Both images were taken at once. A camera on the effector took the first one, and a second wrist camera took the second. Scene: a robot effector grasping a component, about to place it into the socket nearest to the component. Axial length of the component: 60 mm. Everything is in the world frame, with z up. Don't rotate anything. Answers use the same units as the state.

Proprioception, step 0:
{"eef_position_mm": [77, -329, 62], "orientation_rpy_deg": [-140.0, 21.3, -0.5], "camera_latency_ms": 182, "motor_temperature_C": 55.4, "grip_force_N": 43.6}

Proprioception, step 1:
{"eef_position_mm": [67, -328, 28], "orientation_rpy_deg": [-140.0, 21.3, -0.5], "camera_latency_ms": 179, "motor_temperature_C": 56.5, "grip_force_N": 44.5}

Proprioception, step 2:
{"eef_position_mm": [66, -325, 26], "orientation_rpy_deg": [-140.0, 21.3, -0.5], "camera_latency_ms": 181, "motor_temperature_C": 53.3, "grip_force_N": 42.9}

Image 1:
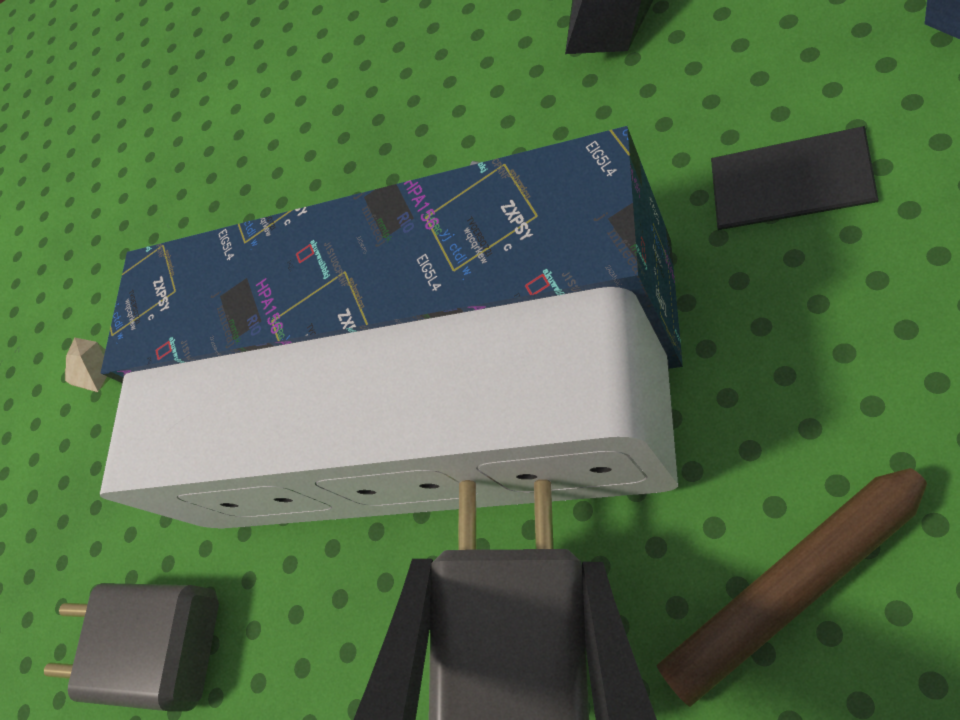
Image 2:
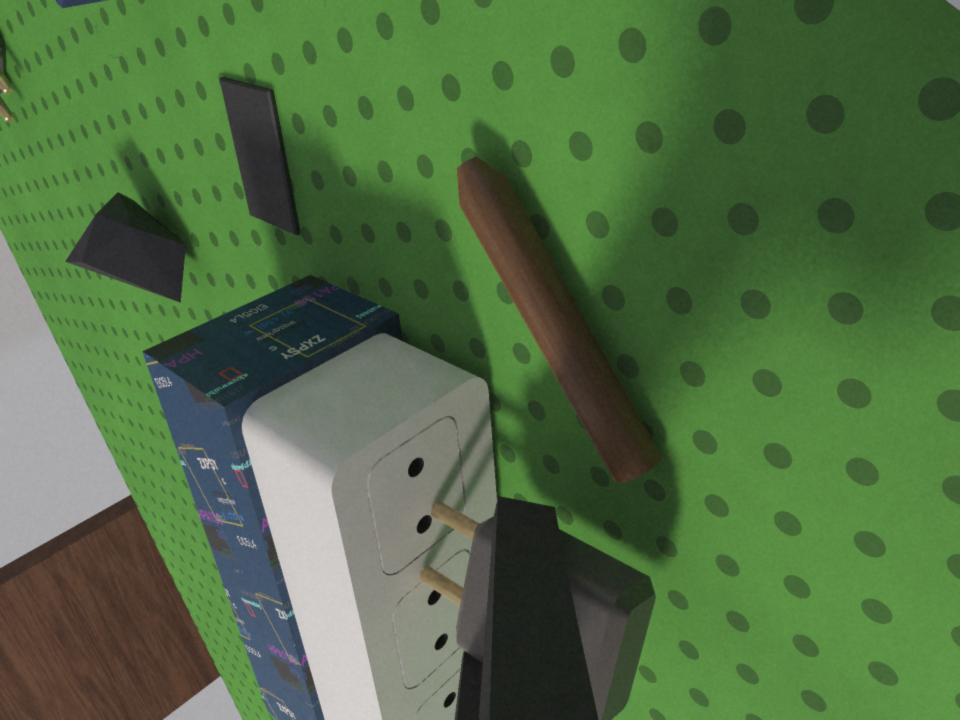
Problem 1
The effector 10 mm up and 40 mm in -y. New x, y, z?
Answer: [66, -365, 36]
